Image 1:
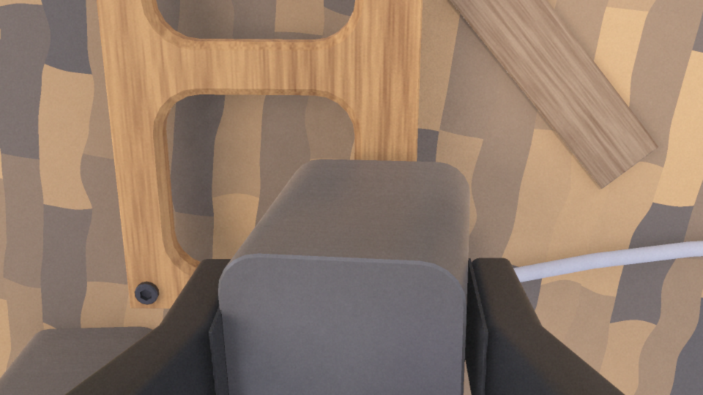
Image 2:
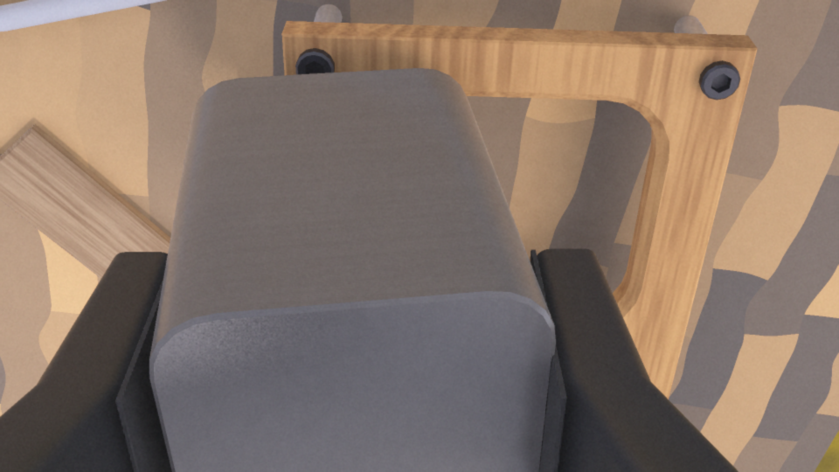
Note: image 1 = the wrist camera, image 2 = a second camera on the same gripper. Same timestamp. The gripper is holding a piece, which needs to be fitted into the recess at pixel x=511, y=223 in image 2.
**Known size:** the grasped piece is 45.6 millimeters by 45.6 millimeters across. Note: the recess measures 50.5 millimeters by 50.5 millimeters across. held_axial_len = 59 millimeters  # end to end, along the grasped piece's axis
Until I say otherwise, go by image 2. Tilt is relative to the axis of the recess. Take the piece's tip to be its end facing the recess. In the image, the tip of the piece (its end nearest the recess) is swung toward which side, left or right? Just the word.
left
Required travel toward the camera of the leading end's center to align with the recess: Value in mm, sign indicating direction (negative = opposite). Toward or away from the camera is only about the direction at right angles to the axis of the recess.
-12
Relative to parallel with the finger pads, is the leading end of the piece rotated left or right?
Left
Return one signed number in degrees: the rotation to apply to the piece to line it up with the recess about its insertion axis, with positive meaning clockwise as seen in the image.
1.7
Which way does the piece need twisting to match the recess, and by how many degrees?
Clockwise, 1.7°
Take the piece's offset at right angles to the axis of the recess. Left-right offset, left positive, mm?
32 mm
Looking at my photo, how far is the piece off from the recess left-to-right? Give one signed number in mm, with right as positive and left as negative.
-32 mm
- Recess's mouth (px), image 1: (259, 189)
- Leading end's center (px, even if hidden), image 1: (379, 243)
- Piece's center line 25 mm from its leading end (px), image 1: (366, 287)
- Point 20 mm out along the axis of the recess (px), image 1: (248, 217)
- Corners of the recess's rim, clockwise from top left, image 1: (157, 95), (354, 97), (353, 276), (172, 273)
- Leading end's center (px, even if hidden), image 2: (337, 192)
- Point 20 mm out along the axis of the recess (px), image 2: (519, 287)
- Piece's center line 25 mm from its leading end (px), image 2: (345, 279)
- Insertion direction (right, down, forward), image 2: [0.02, -0.57, 0.82]
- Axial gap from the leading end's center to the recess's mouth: 9 mm
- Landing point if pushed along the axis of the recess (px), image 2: (341, 166)
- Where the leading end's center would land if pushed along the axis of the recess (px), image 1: (379, 230)
